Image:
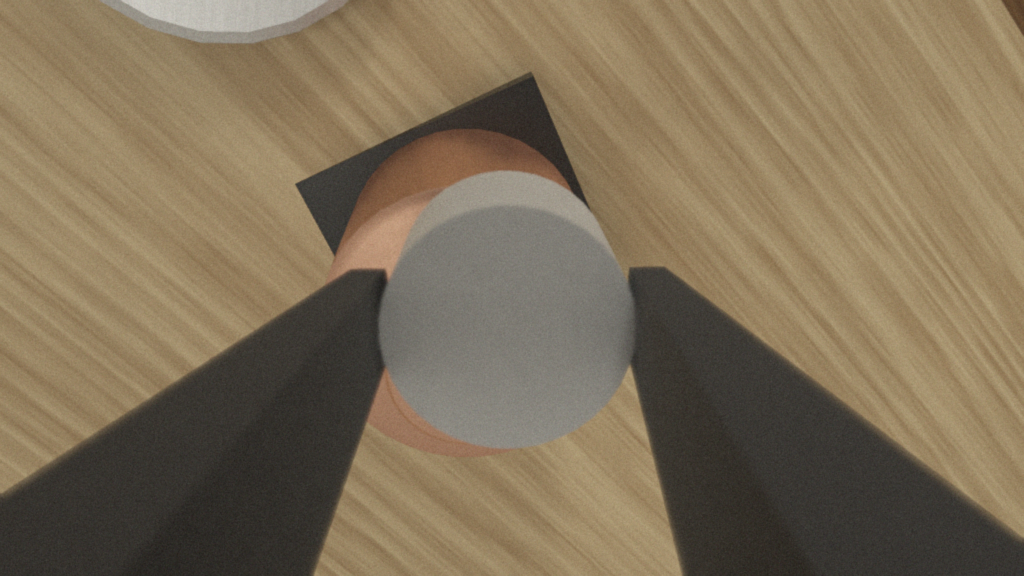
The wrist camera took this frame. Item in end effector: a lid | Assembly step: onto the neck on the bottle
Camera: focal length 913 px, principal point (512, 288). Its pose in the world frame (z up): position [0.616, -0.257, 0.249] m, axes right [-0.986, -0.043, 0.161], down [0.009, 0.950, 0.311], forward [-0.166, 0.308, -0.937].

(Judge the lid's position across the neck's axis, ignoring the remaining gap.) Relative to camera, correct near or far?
Far
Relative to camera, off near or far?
Near
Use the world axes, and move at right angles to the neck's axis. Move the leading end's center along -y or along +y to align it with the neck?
+y
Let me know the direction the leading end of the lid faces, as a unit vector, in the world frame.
[-0.15, 0.03, -0.99]
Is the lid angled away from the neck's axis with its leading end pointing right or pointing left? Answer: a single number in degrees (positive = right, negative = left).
2
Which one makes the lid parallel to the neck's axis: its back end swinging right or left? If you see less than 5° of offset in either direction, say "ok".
ok
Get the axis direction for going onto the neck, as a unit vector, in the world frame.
[-0.11, -0.05, -0.99]
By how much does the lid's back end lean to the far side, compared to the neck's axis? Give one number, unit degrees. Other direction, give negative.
-5
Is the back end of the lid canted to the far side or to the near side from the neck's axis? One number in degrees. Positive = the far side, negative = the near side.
-5
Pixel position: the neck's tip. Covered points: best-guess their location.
(469, 372)
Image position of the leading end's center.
(506, 275)
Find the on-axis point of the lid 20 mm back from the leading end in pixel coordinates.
(507, 309)
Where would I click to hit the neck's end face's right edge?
(549, 367)
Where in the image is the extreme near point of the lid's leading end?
(501, 170)
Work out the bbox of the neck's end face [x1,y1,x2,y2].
[388, 297, 549, 442]
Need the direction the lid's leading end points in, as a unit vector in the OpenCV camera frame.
[-0.01, -0.28, 0.96]
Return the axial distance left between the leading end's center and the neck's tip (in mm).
8.1
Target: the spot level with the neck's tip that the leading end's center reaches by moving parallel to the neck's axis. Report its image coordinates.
(504, 260)
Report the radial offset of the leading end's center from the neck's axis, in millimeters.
24.4
